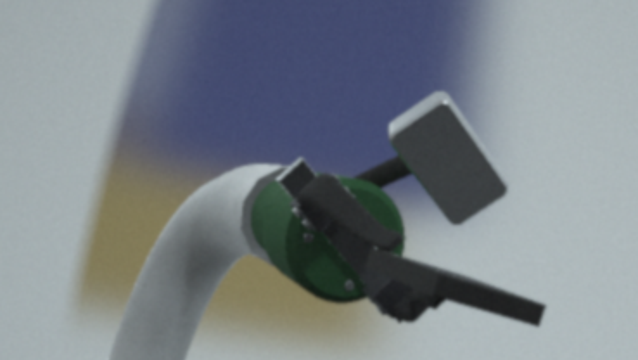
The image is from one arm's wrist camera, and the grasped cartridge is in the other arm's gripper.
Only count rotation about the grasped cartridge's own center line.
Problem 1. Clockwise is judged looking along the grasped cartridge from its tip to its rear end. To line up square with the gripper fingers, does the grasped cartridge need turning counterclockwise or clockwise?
Clockwise
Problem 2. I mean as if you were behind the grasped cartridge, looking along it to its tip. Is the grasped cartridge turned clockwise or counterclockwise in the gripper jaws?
Clockwise
